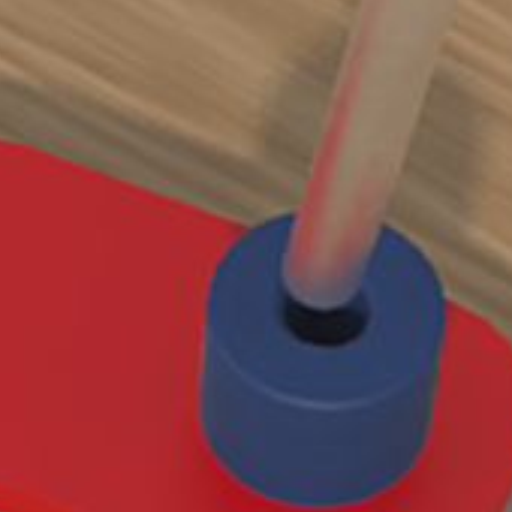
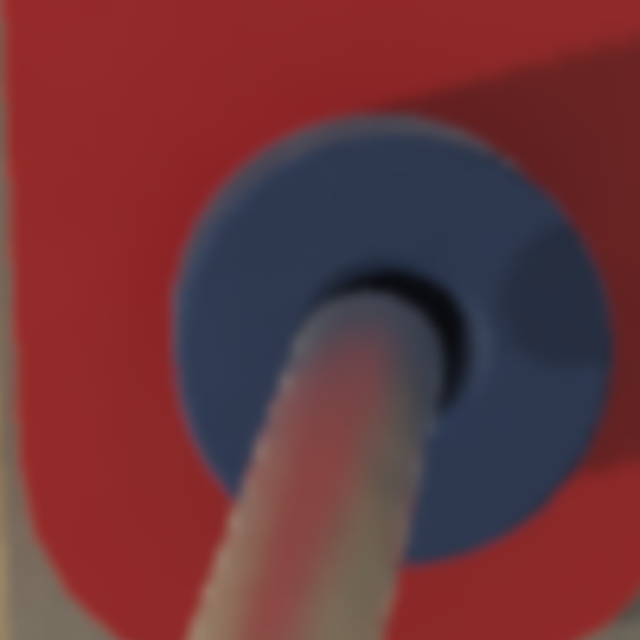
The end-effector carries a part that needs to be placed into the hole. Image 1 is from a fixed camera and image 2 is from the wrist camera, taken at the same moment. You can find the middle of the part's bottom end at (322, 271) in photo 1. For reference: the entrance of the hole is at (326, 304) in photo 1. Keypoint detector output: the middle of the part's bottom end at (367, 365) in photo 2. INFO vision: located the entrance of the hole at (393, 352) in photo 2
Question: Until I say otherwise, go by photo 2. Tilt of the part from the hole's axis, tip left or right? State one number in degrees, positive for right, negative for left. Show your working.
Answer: Tip at (367, 365)
30 mm back along its center line: (311, 556)
If it were straight, that would be at (403, 453)
The difference has a component of 90.0 px left
At about 26.93 px/mm, that's 90.0 / 26.93 = 3.3 mm
Its back end leans asin(3.3 / 30) = 6° that way, so its tip points right
Final answer: 6
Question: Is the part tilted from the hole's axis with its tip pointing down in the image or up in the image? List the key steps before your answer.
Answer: Tip at (367, 365)
30 mm back along its center line: (311, 556)
If it were straight, that would be at (403, 453)
The difference has a component of 105.4 px down in the image
At about 26.52 px/mm, that's 105.4 / 26.52 = 4.0 mm
Its back end leans asin(4.0 / 30) = 8° that way, so its tip points up in the image
Final answer: up
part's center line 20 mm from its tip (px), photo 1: (357, 161)
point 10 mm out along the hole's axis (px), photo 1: (333, 235)
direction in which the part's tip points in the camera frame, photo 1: [-0.09, 0.37, 0.92]
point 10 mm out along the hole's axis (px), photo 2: (405, 377)
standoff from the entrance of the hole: 6.7 mm
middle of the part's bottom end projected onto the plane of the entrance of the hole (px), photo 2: (360, 349)
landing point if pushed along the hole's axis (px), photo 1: (317, 317)
